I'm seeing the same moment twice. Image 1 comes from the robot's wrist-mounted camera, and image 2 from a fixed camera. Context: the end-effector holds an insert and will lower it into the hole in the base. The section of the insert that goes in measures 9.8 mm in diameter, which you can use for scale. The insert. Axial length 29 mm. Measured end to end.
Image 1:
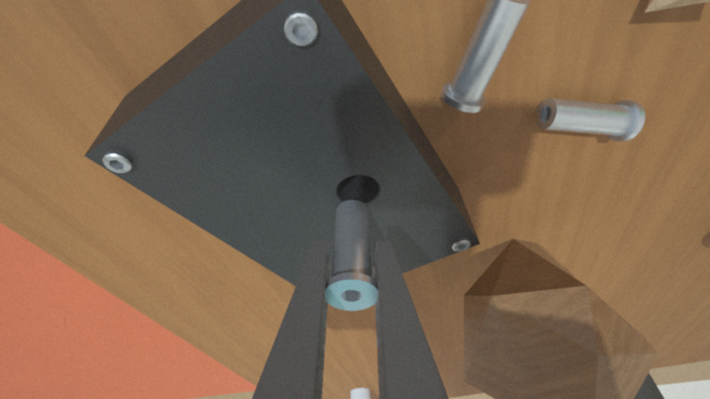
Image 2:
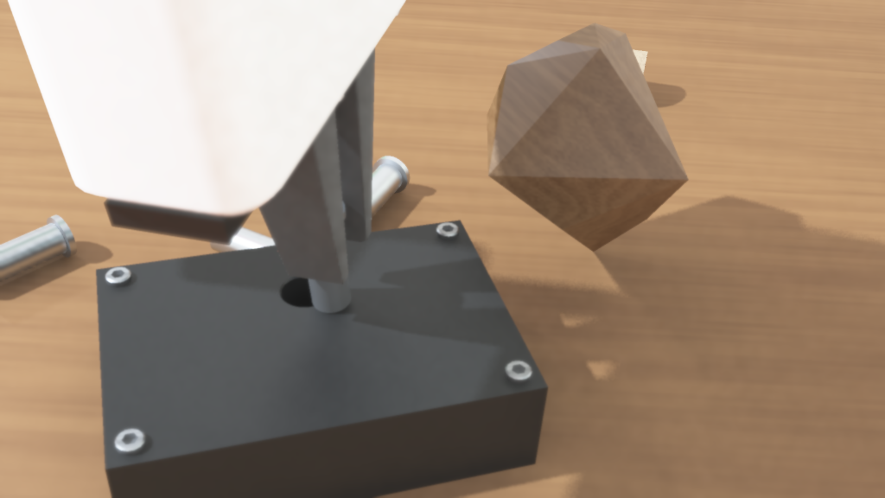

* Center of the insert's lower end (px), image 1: [352, 211]
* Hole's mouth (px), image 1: [358, 191]
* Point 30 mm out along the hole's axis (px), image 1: [369, 285]
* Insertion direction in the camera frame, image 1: [-0.07, -0.72, 0.69]
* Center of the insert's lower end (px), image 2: [331, 299]
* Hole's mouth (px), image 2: [305, 290]
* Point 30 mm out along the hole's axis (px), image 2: [301, 194]
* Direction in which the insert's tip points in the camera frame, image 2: [0.05, 0.76, 0.65]
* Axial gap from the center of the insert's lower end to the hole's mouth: 0.7 mm
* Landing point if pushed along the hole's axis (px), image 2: [331, 301]
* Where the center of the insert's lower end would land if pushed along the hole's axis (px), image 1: [352, 210]

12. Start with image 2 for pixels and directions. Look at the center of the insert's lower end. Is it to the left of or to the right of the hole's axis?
Right

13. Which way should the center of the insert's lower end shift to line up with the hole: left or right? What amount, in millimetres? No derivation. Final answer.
Left, 6.7 mm

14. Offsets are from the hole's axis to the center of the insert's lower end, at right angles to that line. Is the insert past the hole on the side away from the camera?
No

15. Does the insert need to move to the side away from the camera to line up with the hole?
Yes

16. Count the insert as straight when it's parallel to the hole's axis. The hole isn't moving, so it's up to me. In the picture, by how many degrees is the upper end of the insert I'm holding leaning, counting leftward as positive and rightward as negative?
6°

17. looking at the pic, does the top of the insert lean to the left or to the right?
left

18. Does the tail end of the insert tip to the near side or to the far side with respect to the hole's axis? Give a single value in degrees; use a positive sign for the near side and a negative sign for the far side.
2

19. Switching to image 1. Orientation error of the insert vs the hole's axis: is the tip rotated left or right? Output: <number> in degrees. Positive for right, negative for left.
4

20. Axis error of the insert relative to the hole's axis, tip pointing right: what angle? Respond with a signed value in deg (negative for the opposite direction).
4

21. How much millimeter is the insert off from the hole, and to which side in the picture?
2.3 mm to the left
